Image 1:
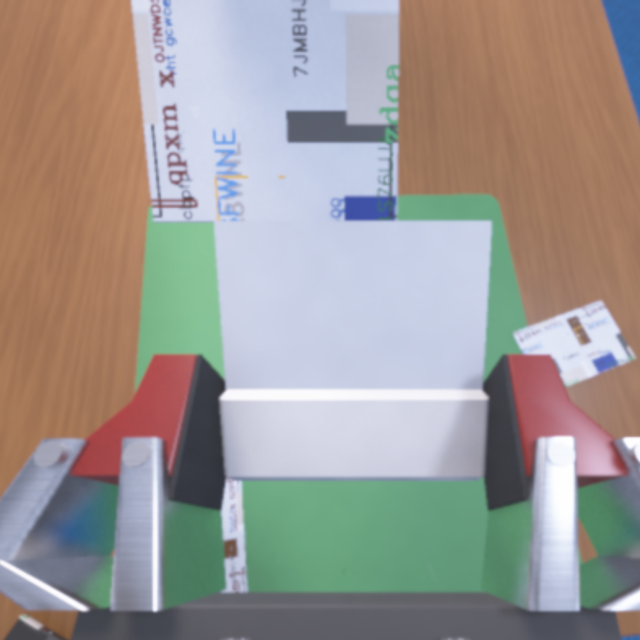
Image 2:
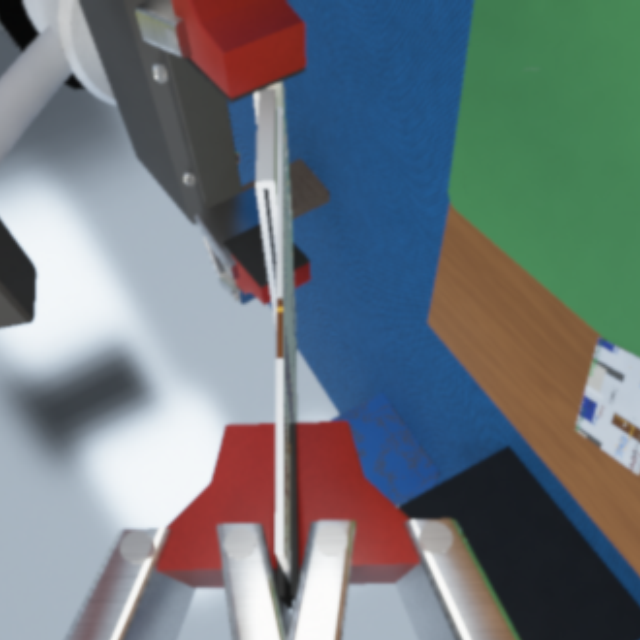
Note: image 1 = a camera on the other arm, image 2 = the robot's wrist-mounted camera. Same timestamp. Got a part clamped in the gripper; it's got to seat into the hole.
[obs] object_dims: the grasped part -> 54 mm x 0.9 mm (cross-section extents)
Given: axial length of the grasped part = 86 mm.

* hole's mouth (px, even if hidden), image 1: (353, 223)
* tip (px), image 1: (275, 222)
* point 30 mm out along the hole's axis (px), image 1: (351, 62)
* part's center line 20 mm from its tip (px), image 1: (271, 122)
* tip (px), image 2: (288, 228)
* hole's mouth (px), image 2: (276, 278)
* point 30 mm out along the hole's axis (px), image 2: (275, 366)
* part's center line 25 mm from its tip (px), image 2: (289, 307)
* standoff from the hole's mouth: 0.001 m
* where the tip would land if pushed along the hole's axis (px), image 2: (288, 224)
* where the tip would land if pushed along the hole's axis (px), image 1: (276, 229)
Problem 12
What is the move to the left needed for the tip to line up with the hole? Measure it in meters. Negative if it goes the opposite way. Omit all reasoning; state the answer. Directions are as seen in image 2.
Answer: 0.003
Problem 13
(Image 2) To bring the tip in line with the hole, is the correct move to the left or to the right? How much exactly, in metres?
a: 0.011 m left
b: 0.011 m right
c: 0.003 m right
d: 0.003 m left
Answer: d
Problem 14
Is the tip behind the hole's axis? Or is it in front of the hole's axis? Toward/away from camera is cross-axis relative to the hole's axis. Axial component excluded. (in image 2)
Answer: in front
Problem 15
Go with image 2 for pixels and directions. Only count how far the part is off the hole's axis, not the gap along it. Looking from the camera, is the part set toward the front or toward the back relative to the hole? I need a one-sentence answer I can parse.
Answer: It is set toward the front.
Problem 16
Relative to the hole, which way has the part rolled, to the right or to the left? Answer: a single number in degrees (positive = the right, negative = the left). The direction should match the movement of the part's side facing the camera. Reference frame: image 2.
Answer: 0.0
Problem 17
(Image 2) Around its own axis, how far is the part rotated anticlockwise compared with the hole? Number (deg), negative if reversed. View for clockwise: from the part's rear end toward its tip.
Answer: 0.0
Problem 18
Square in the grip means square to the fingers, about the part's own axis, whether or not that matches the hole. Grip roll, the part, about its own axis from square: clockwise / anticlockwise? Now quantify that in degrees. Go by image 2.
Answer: 0.0 degrees
